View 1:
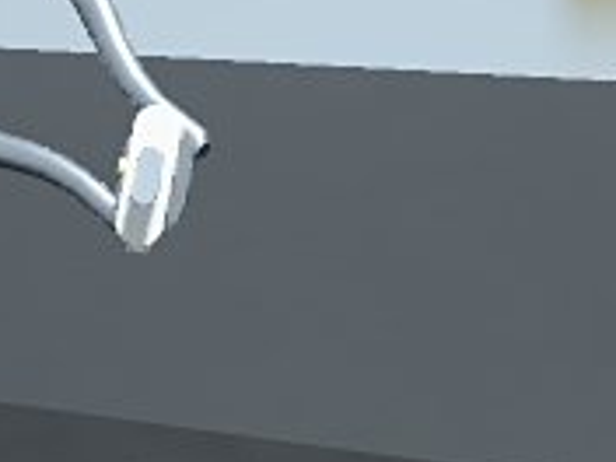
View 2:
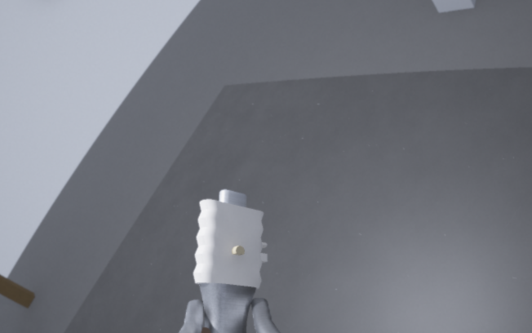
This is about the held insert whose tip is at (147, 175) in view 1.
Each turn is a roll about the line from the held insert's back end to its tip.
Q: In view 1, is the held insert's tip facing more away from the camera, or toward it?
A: Toward

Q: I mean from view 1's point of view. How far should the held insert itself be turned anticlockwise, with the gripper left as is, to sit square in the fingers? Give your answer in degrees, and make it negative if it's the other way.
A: -31
